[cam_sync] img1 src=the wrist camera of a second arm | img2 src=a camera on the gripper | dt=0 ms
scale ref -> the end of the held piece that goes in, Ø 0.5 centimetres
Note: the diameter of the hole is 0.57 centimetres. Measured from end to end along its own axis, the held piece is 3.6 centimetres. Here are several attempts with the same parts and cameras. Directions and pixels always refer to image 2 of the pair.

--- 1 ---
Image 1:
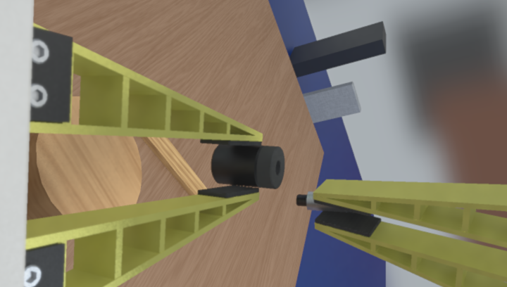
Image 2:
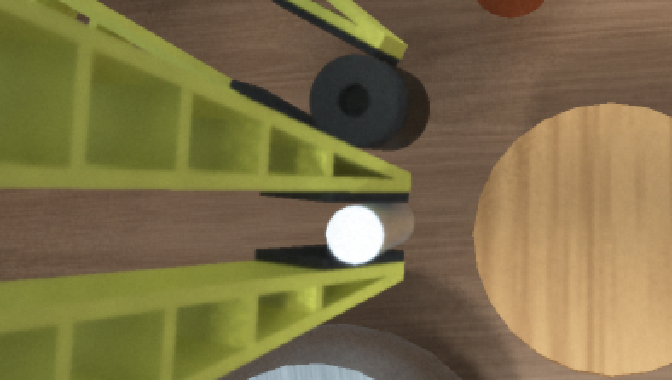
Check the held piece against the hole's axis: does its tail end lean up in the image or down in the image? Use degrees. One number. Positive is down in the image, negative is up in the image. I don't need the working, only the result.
0
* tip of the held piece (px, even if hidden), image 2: [396, 220]
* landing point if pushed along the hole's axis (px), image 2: [400, 219]
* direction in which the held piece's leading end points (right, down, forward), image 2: [0.12, -0.02, 0.99]
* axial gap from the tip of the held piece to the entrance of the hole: 3.2 mm

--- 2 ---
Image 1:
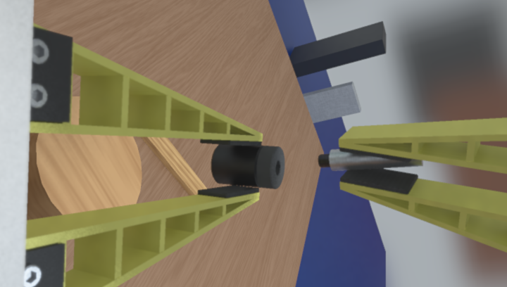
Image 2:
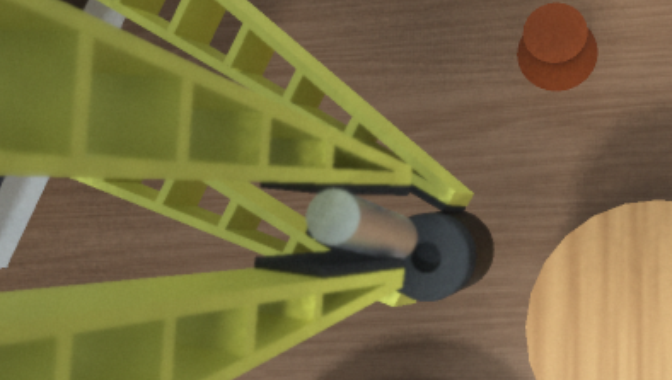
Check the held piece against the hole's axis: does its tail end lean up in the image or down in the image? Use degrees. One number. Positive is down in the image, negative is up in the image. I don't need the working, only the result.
-8
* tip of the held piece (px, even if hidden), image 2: [401, 239]
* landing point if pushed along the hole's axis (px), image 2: [426, 234]
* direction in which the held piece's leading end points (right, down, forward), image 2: [0.23, 0.14, 0.96]
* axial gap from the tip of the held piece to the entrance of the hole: 16.7 mm

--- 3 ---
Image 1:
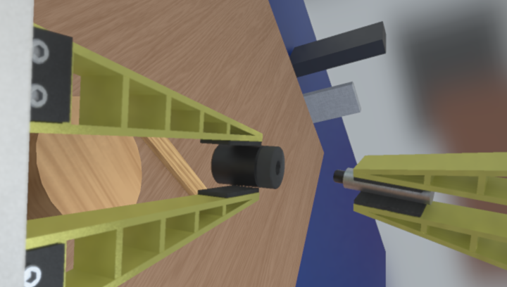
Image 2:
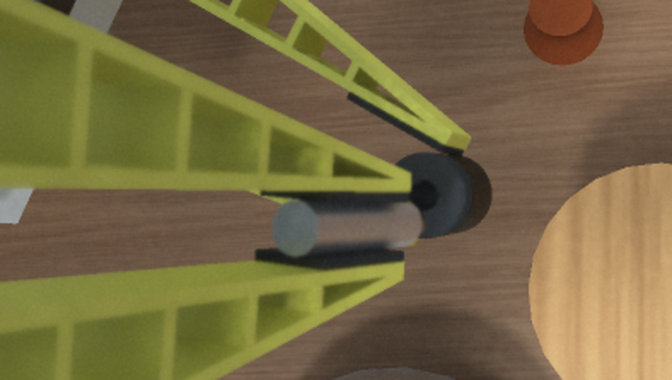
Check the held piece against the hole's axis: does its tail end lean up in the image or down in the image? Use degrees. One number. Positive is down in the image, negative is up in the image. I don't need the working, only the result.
-2
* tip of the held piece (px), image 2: [414, 222]
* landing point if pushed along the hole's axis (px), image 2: [445, 218]
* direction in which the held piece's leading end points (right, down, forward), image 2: [0.44, 0.01, 0.90]
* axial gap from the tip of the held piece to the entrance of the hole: 21.2 mm
